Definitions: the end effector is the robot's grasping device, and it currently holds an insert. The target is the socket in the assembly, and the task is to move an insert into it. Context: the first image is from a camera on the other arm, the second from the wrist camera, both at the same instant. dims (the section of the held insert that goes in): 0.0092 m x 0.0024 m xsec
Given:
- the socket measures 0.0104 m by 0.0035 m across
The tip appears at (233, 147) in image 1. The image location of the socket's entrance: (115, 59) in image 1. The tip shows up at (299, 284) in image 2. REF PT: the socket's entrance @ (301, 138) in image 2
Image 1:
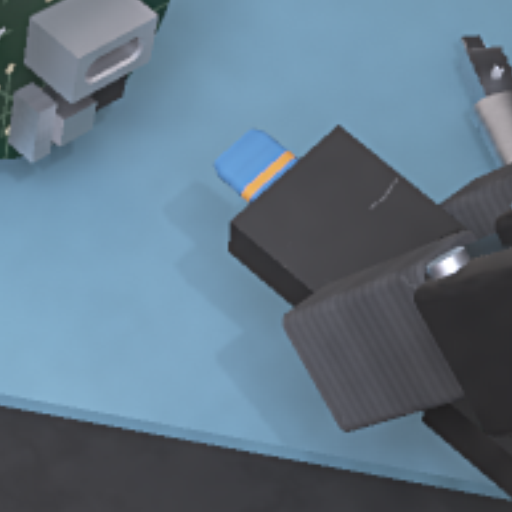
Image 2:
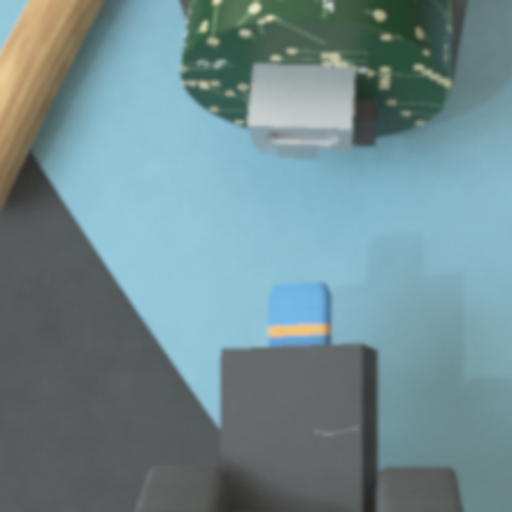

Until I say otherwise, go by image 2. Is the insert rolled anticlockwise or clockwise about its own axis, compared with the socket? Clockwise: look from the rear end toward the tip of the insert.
Anticlockwise

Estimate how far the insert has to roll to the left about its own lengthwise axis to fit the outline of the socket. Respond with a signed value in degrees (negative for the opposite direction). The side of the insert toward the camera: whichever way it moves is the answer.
-15.9

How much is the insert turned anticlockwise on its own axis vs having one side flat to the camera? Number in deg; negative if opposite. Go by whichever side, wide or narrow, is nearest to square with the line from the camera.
20.3

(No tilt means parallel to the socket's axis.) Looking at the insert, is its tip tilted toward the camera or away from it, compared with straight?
toward

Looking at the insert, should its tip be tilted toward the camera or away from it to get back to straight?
away

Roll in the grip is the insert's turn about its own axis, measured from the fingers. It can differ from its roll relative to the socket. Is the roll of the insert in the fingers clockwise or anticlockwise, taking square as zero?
Anticlockwise

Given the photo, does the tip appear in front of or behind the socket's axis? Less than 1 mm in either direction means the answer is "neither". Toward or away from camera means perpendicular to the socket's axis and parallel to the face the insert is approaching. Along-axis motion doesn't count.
neither

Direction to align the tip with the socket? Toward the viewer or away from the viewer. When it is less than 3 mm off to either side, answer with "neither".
neither

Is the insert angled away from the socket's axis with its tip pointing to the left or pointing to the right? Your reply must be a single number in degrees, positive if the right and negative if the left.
-3.5

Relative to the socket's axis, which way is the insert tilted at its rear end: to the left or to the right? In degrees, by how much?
3.5° right
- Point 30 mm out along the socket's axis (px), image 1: (264, 184)
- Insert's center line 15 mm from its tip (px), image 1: (314, 214)
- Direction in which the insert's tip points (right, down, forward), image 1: [-0.68, -0.67, 0.31]
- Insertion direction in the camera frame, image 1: [-0.64, -0.66, 0.38]
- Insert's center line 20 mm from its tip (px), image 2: (299, 425)
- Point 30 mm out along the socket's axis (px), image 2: (286, 335)
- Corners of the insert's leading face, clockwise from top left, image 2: (272, 284), (322, 281), (327, 284), (277, 287)
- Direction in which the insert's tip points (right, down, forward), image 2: [0.00, -0.99, 0.14]
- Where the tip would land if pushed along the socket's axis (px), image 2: (310, 138)
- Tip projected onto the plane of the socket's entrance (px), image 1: (122, 55)

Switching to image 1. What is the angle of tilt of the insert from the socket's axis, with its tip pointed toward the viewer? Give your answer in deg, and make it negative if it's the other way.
4.7

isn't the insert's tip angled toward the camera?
yes
